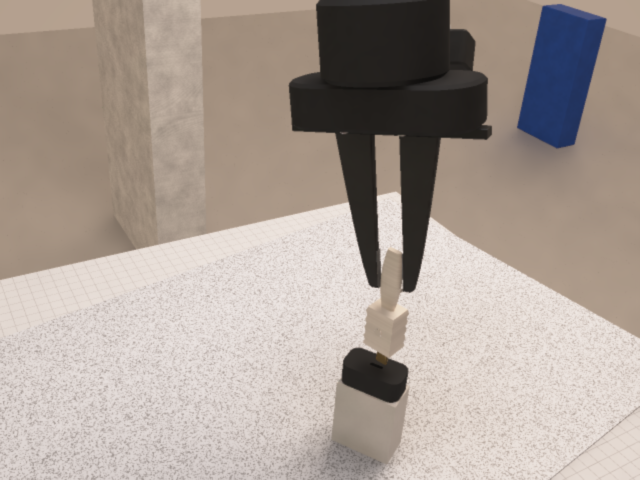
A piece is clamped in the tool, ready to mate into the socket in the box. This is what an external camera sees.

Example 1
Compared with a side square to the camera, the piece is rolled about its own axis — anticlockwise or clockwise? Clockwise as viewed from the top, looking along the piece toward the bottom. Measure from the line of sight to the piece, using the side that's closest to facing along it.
clockwise
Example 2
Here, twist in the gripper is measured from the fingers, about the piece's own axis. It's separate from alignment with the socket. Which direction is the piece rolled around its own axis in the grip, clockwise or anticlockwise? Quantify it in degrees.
Can't tell exactly from this view: somewhere between 32° clockwise and 3° clockwise. A closer look or another angle would help.
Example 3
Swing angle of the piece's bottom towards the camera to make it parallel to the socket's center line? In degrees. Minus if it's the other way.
1
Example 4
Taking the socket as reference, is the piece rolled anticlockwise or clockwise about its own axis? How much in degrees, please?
Hard to tell from this view: probably between 34° clockwise and 5° clockwise. I'd look again from closer, or from another side.
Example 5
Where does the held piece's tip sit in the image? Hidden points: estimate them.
(381, 361)
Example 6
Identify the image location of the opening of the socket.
(376, 365)
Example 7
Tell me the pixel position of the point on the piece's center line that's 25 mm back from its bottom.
(384, 332)
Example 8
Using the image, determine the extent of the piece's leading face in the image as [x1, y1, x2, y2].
[375, 358, 387, 365]
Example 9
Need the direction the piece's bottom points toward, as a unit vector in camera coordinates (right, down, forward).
[-0.05, 0.85, 0.52]
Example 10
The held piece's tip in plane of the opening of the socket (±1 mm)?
no
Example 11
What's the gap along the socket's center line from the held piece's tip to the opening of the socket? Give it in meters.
0.0047 m
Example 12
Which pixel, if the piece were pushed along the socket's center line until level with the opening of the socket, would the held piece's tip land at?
(380, 367)
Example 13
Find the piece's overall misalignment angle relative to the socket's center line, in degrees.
1
